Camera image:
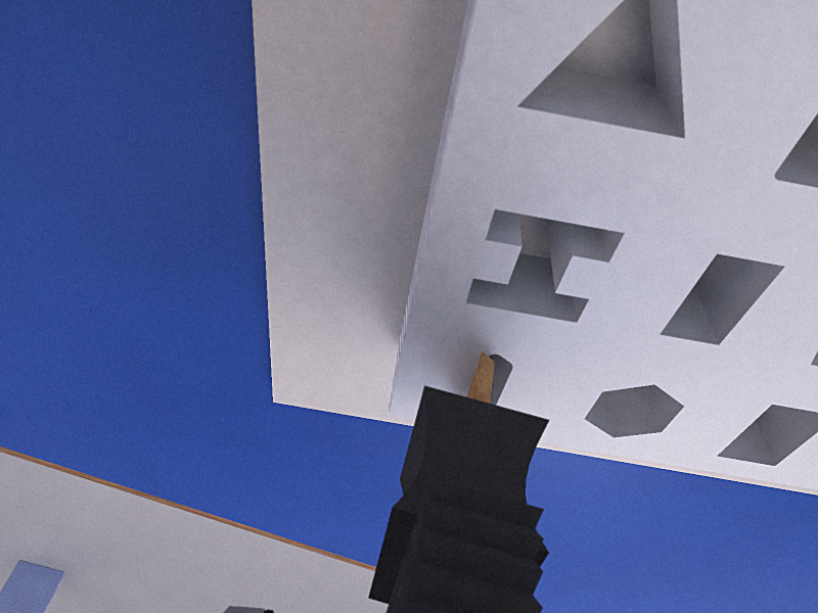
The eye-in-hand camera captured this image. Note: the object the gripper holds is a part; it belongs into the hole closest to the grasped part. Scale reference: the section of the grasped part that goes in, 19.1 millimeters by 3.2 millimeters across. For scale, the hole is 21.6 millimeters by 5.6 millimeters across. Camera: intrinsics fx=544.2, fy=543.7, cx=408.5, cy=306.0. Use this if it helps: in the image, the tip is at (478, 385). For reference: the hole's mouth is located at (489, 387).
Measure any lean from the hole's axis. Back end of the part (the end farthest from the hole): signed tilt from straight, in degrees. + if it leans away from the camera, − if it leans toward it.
-8°

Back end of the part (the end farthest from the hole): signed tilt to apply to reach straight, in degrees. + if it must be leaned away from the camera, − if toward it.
8°
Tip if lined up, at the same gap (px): (489, 393)

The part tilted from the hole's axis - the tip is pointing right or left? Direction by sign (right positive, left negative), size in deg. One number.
5
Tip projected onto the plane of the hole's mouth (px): (478, 380)
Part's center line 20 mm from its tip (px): (466, 463)

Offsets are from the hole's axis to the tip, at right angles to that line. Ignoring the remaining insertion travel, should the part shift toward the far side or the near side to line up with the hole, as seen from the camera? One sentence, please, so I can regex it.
It should shift toward the far side.

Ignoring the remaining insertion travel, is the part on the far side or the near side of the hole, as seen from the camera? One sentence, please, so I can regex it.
It is on the near side.
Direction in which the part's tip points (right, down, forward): [0.21, -0.58, 0.79]
